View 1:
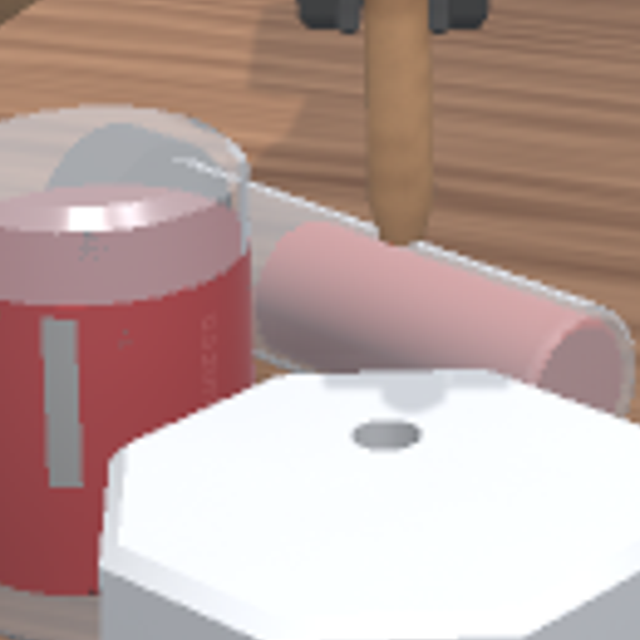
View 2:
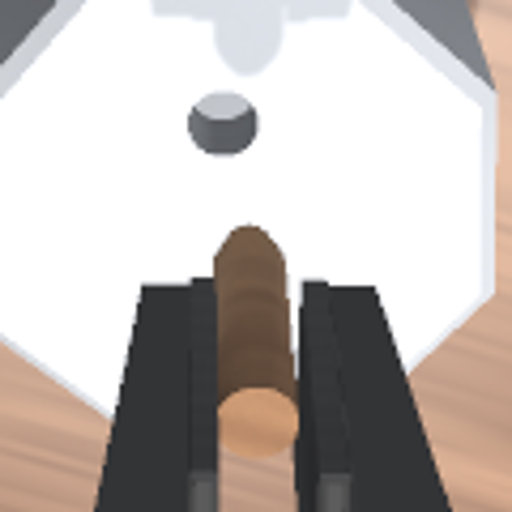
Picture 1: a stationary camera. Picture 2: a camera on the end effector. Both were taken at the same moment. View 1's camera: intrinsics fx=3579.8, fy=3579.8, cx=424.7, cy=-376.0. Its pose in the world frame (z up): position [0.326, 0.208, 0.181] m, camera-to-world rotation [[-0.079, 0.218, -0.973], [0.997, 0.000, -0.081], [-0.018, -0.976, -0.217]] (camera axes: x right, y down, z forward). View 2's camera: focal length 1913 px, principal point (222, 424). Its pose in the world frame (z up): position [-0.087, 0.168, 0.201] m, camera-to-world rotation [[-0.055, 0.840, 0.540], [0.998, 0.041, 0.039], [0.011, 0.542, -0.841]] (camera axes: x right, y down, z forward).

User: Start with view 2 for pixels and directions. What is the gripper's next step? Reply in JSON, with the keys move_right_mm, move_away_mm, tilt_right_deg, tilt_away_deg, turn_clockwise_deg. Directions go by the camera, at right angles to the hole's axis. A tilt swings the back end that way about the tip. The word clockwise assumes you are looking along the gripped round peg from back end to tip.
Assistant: {"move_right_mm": -2.0, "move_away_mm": -2.3, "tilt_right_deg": 0, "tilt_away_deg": 0, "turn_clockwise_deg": 0}
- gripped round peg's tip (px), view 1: (401, 237)
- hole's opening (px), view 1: (386, 435)
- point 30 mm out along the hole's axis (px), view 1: (380, 155)
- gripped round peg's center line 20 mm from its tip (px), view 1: (397, 45)
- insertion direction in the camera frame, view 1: [0.02, 0.98, 0.22]
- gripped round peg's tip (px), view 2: (248, 246)
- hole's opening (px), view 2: (223, 124)
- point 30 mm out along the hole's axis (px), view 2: (226, 264)
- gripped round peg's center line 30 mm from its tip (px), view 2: (256, 423)
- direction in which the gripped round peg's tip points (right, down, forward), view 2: [-0.01, -0.54, 0.84]
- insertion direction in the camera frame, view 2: [-0.01, -0.54, 0.84]
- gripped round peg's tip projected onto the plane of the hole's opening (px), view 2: (243, 144)
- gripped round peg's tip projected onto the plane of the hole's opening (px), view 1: (406, 444)
